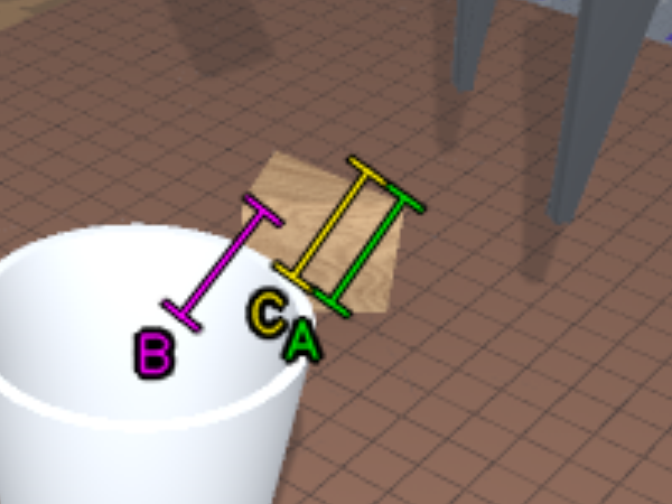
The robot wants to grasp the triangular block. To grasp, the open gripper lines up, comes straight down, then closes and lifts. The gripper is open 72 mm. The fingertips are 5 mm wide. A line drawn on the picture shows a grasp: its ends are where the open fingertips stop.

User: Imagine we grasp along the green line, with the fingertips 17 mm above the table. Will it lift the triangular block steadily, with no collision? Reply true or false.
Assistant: true
